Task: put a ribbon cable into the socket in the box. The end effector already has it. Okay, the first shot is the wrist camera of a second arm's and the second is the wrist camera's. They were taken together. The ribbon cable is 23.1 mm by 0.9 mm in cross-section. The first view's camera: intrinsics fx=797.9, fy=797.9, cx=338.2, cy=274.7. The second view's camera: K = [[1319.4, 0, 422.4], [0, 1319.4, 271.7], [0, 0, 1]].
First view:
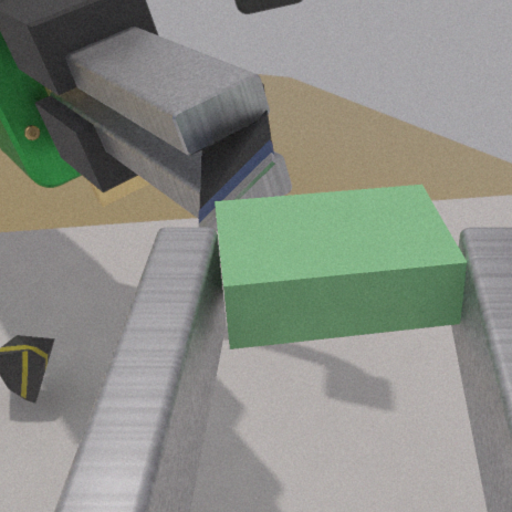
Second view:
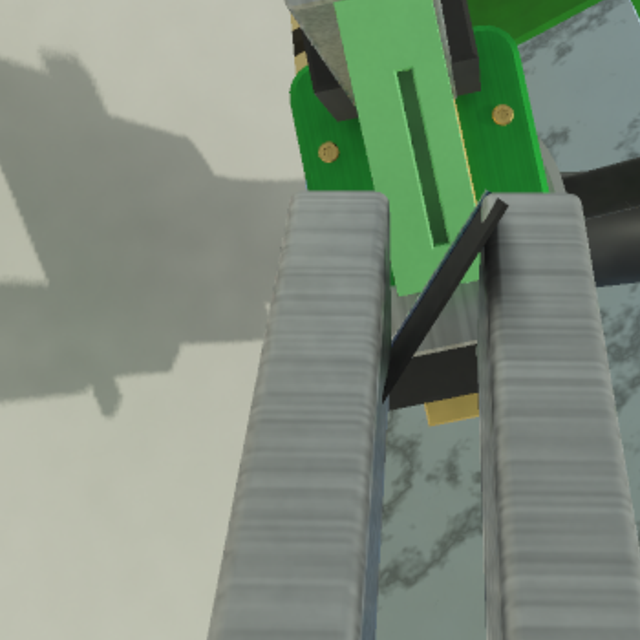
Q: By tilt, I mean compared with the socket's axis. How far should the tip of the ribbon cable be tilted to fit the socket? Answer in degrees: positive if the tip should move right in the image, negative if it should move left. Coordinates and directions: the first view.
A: +3°
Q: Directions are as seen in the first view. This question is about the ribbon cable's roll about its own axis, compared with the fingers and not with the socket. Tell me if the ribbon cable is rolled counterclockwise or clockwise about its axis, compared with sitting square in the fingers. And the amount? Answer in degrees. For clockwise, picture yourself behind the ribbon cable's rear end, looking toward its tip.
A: 32 deg clockwise
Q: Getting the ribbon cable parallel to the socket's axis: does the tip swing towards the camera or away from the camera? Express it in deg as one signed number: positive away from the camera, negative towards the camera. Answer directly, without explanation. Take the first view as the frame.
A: -1
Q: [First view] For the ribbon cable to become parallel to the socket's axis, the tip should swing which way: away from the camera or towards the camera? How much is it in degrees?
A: 1 deg towards
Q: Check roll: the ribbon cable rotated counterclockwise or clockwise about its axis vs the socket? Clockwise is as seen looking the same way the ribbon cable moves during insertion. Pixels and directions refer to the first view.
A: Clockwise
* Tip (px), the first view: (236, 199)
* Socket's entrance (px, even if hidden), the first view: (308, 219)
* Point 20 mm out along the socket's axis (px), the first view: (295, 174)
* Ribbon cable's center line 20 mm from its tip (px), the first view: (233, 156)
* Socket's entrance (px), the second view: (422, 158)
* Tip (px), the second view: (440, 266)
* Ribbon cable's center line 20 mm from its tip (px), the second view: (441, 281)
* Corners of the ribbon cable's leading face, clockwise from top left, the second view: (485, 190), (491, 193), (396, 342), (390, 339)
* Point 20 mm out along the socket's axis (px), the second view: (419, 167)
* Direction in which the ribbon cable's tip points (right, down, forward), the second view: [0.01, -0.09, 1.00]
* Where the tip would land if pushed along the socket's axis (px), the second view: (441, 255)
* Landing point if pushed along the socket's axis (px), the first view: (240, 226)
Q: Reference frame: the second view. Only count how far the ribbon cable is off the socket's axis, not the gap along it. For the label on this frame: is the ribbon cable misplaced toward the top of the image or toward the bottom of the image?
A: Bottom
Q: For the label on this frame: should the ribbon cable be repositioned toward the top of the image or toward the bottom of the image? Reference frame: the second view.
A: Top
